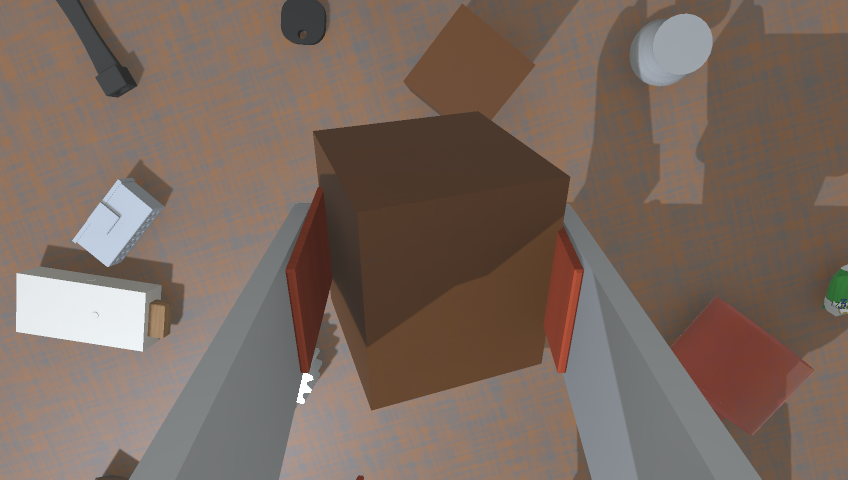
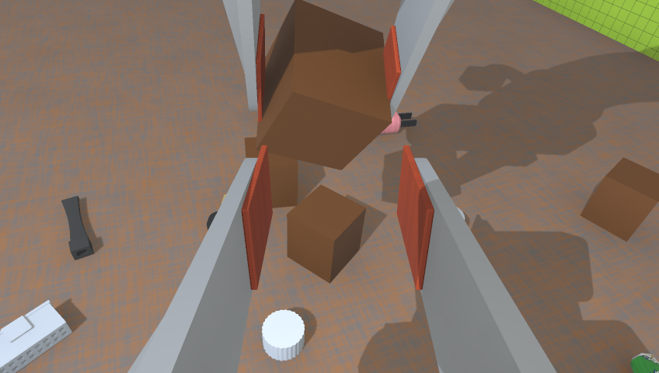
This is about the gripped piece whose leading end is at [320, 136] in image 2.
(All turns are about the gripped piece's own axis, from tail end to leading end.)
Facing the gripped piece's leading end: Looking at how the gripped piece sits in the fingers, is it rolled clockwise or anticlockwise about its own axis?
clockwise
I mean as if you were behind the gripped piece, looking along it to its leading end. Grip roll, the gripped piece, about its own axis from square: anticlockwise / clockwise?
anticlockwise
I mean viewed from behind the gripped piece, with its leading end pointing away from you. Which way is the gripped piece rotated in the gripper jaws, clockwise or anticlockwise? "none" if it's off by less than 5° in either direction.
anticlockwise
